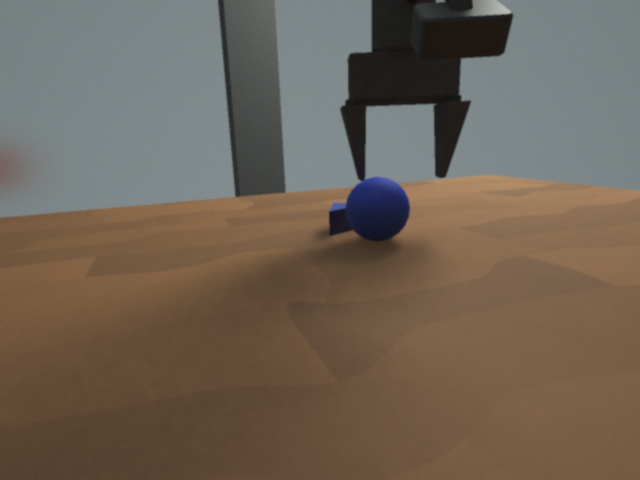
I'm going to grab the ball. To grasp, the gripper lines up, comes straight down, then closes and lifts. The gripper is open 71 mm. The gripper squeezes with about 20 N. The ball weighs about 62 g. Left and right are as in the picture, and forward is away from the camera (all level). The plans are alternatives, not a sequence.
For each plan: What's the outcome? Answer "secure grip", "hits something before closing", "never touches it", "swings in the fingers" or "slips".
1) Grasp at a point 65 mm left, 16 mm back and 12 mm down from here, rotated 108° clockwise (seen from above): never touches it
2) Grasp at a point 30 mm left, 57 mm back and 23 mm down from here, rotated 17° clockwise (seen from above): slips
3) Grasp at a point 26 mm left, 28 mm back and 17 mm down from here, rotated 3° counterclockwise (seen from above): secure grip
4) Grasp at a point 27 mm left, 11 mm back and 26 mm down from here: secure grip
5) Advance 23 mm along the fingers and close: hits something before closing
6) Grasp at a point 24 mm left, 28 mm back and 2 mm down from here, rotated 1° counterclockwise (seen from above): slips
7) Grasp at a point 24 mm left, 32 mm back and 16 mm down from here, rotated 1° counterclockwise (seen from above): secure grip
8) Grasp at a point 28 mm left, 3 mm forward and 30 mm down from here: hits something before closing
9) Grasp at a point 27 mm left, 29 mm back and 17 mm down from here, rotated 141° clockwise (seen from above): secure grip
